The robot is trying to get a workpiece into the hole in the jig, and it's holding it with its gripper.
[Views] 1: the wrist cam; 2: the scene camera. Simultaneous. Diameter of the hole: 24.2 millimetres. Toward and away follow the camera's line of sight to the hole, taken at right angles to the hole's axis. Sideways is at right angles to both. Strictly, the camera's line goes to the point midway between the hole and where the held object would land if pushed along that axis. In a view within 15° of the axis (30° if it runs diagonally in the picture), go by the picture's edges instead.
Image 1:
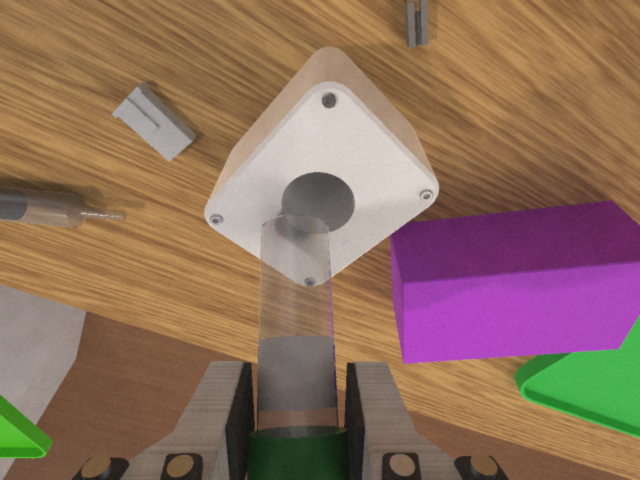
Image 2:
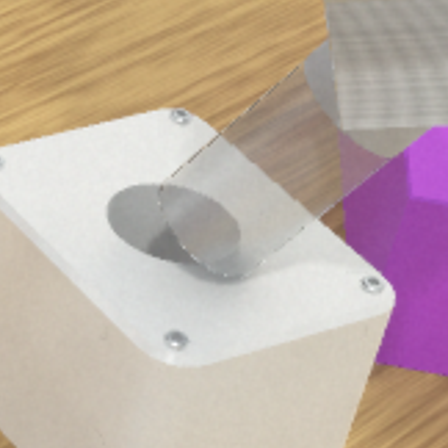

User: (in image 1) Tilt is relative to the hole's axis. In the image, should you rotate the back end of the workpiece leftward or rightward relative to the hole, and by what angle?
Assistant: Leftward, 6°
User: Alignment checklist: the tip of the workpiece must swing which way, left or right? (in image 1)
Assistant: right
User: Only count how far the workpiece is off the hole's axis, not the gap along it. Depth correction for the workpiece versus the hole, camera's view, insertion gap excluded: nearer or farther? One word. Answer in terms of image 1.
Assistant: nearer
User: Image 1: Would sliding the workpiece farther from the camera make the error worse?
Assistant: Yes
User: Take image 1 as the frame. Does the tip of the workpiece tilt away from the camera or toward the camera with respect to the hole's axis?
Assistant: toward
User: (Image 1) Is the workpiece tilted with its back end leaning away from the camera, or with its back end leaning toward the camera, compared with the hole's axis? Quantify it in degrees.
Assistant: away, 30°
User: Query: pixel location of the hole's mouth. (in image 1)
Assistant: (318, 204)
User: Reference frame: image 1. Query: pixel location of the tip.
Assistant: (294, 226)
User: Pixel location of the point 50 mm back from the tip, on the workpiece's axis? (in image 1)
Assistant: (297, 392)
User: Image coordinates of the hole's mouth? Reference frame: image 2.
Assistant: (173, 222)
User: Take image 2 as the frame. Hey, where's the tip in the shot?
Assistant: (202, 230)
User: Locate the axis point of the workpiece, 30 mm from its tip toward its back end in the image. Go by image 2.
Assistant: (327, 126)
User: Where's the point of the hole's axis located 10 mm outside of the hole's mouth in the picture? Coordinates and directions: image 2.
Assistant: (185, 177)
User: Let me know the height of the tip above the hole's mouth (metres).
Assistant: 0.0051 m
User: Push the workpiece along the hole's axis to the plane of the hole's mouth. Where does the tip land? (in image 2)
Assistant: (195, 253)
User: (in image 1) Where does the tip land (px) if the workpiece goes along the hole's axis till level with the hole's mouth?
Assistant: (296, 217)
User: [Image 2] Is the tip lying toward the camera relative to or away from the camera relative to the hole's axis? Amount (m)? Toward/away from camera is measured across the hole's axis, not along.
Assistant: toward, 0.0076 m
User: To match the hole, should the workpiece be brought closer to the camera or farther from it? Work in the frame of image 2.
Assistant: Farther
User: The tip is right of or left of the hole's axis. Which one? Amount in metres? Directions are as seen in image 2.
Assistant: right, 0.0052 m
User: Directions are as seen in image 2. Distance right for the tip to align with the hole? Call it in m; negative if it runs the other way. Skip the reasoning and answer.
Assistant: -0.0052
